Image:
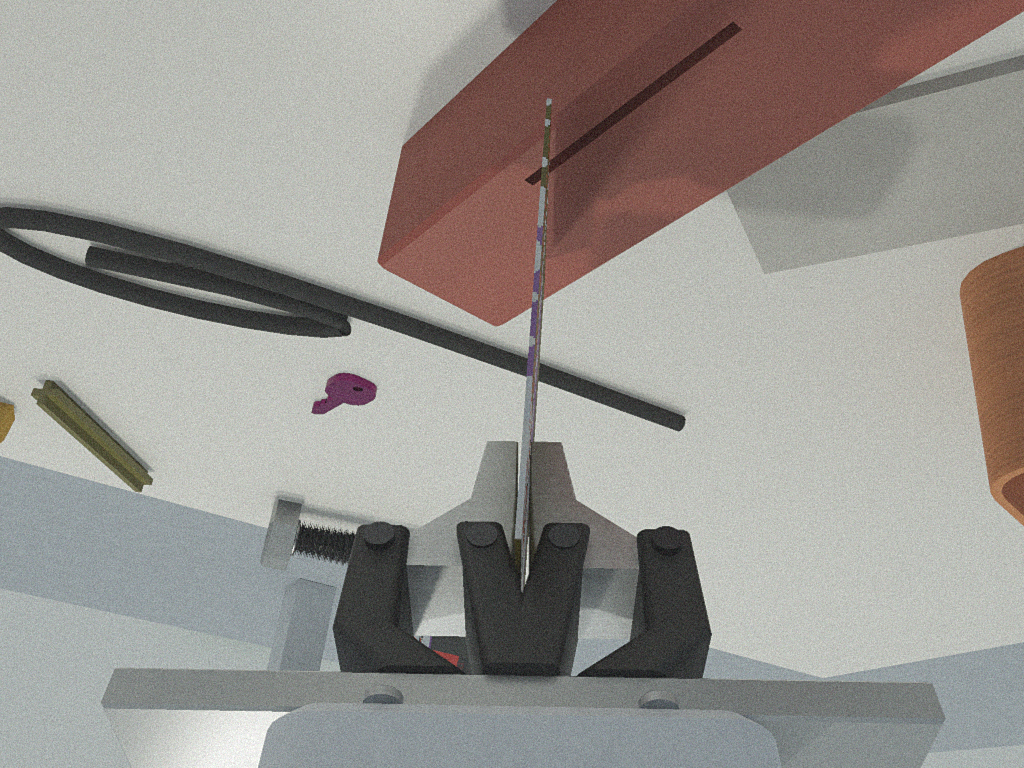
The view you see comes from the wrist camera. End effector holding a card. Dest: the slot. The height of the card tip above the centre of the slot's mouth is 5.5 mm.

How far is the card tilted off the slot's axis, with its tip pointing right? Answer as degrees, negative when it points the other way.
-2.0
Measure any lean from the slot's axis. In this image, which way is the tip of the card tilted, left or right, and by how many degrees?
Left, 2.0 degrees
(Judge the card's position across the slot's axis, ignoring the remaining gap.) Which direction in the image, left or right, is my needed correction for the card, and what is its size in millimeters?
Right, 13.3 mm
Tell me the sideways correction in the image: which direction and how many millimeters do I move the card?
Right, 13.3 mm
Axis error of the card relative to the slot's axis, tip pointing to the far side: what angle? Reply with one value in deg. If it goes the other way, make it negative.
+2.6
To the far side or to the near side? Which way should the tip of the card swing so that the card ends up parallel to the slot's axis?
Near side
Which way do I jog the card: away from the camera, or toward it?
toward
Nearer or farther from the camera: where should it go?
nearer
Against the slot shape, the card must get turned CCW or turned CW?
CW
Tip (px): [545, 201]
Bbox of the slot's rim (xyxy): [524, 21, 742, 185]
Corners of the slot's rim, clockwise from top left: [524, 180], [733, 21], [742, 29], [532, 185]
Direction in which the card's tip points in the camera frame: [0.07, -0.85, 0.53]
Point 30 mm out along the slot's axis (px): [613, 238]
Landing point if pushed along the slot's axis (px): [548, 180]
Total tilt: 3.3 degrees
